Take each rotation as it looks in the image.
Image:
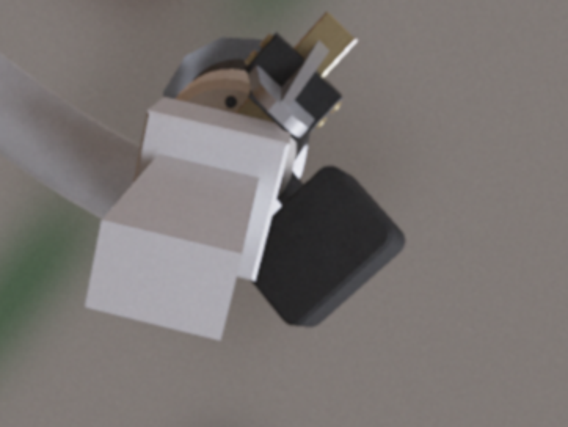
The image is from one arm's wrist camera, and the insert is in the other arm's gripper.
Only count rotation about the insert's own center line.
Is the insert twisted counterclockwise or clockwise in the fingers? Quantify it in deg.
Counterclockwise, 30°
